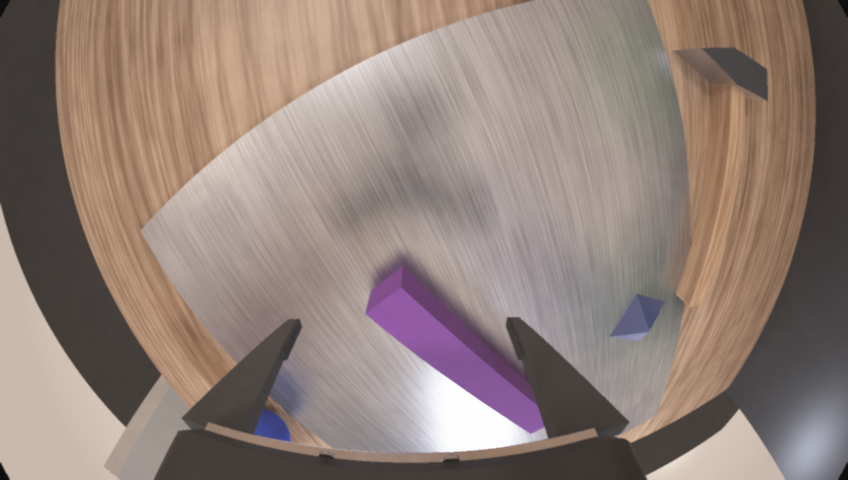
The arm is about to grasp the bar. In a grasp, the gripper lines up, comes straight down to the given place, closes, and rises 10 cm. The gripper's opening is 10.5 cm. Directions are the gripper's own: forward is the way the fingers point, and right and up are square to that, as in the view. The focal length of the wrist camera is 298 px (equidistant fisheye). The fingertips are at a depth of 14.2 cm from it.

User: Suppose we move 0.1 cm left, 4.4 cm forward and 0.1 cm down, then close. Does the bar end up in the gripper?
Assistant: No
